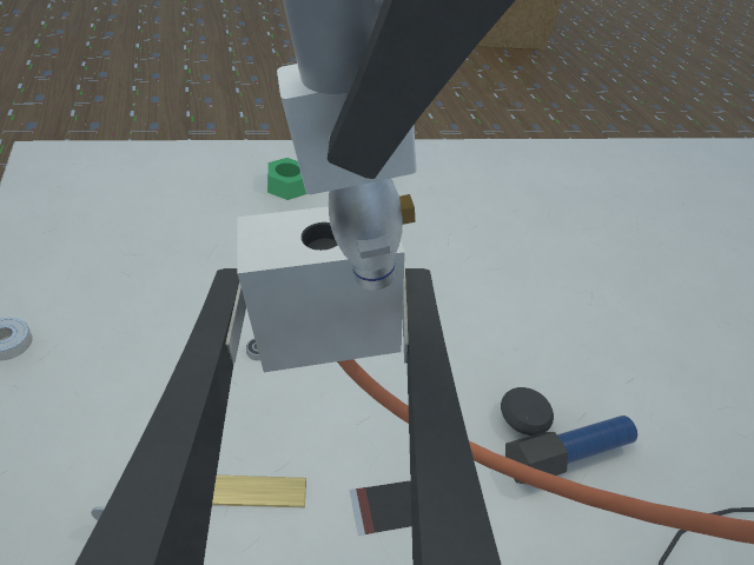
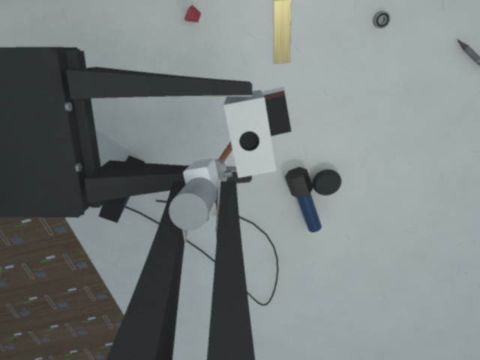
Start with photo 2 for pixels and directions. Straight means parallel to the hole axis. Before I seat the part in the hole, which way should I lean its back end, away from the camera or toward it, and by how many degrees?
Away from the camera, by 5 degrees.

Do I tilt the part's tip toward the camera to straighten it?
Yes.

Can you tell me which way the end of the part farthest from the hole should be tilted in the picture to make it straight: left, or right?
Right

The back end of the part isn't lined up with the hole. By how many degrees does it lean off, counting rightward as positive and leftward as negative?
-4°

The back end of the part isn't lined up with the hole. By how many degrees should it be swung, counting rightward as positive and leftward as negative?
+4°

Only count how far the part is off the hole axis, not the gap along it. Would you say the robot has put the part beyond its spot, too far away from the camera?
Yes

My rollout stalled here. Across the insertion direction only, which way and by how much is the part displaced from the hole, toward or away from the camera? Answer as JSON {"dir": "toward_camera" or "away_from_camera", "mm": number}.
{"dir": "away_from_camera", "mm": 14.9}

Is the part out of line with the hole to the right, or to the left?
left

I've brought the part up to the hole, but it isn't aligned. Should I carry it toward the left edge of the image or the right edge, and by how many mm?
The right edge, 15.9 mm

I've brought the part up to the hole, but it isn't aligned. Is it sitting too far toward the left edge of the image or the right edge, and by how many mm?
The left edge, 15.9 mm
